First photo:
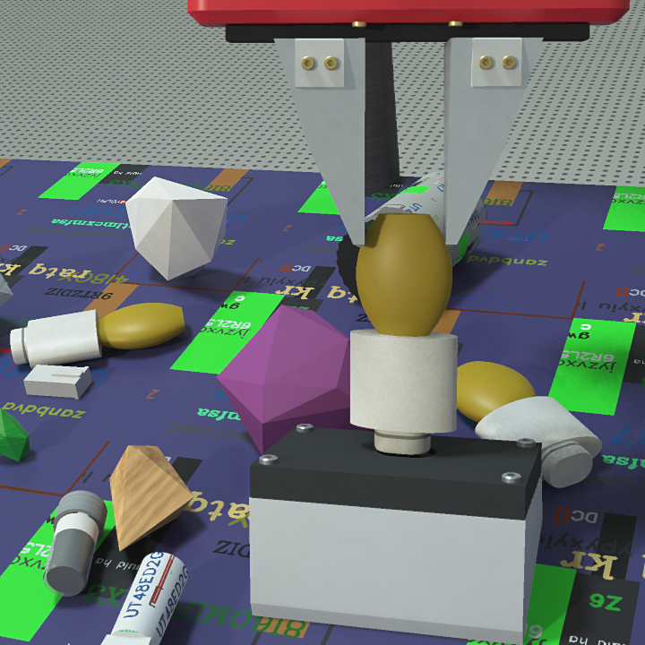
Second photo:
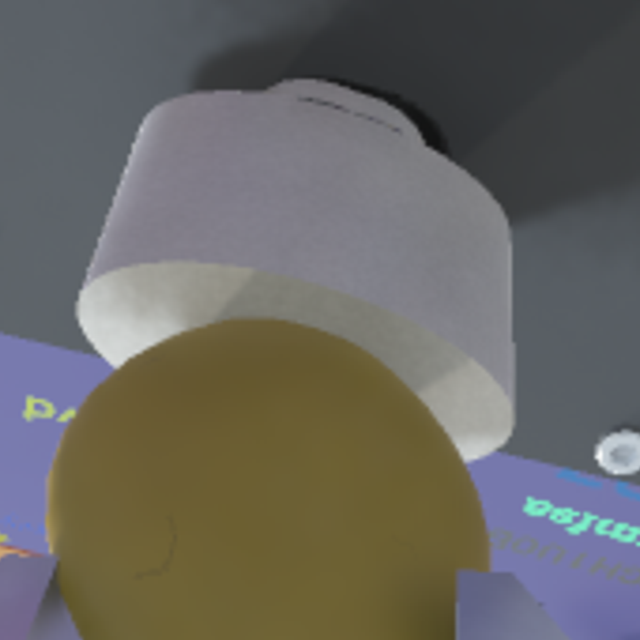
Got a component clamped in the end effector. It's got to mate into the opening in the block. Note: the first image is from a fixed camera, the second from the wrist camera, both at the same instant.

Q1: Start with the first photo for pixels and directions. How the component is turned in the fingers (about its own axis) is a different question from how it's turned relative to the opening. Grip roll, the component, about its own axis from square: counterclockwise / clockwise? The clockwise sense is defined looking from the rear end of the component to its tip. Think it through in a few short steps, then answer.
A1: Across its tip, its midline runs from (377, 446) to (428, 450)
Square in the fingers, that would run from (375, 448) to (428, 448)
So it's rolled about 17° clockwise
Answer: clockwise
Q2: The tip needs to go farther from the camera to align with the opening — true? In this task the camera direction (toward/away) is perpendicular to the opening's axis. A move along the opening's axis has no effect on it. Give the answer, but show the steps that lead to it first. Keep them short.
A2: The first photo: tip at (402, 448), opening at (406, 450)
The second photo: tip at (334, 152), opening at (349, 159)
Let g be the gap along the axis, d the offset away from the first photo's camera, and s the offset to the right in the first photo
s ≈ -1.7 mm
In the first photo it looks 0.9 mm out along the axis: 0.96 g + 0.27 d = 0.9
In the second photo it looks -0.4 mm out along the axis: 0.43 g - 0.9 d - 0.1 s = -0.4
Solving: g = 0.7 mm, d = 1.0 mm
Answer: no
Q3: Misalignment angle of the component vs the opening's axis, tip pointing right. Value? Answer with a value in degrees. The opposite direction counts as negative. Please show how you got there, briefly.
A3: Tip at (402, 448)
50 mm back along its center line: (403, 320)
If it were straight, that would be at (403, 320)
The difference has a component of 0.0 px left
At about 2.65 px/mm, that's 0.0 / 2.65 = 0.0 mm
Its rear end leans asin(0.0 / 50) = 0° that way
Answer: 0
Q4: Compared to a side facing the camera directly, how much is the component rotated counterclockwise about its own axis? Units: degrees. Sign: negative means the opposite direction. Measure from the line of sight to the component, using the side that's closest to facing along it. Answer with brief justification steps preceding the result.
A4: Across its tip, its midline runs from (377, 446) to (428, 450)
Square to the camera, that would run from (375, 448) to (429, 448)
So it's rolled about 15° clockwise
Answer: -15
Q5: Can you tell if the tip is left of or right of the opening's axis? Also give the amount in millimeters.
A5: left, 1.7 mm
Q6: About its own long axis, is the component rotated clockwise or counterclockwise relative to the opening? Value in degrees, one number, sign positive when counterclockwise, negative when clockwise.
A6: -4
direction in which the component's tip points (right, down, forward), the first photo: [0.00, 0.99, 0.17]
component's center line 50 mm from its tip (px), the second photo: (295, 401)
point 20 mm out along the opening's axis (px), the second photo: (337, 245)
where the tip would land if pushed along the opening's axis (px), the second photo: (335, 150)
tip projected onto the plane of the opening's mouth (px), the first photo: (402, 450)
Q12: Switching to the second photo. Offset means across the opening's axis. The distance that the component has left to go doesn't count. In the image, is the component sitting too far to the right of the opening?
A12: No
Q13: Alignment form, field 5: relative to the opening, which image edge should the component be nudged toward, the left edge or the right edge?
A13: Right edge
